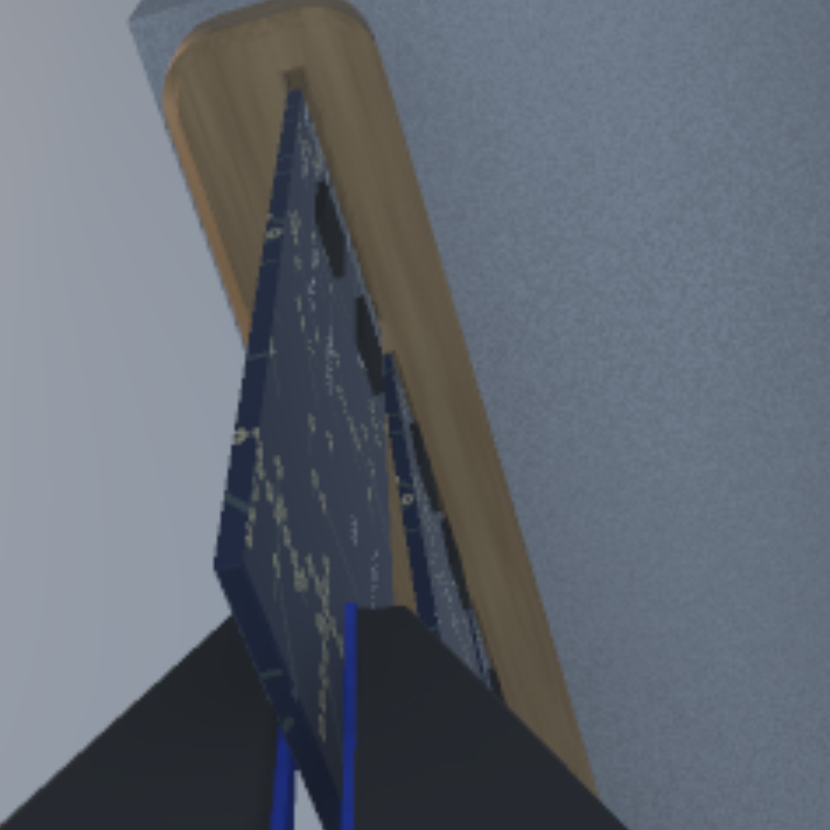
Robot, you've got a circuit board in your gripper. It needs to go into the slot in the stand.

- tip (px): (336, 217)
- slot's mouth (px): (334, 203)
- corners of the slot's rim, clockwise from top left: (283, 76), (302, 70), (382, 322), (364, 327)
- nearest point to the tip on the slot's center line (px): (335, 215)
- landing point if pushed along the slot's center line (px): (335, 205)

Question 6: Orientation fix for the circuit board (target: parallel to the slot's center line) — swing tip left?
yes

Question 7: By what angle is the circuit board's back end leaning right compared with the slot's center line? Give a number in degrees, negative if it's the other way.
-4

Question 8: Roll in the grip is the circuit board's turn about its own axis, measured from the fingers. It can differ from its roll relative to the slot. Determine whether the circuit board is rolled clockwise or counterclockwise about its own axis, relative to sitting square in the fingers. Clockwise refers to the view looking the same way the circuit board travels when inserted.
counterclockwise

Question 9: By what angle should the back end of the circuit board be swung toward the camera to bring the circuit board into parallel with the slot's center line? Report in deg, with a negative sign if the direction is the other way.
4

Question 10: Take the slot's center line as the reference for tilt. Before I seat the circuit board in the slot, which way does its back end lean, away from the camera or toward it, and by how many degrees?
Away from the camera, by 4 degrees.
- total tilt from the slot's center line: 6°
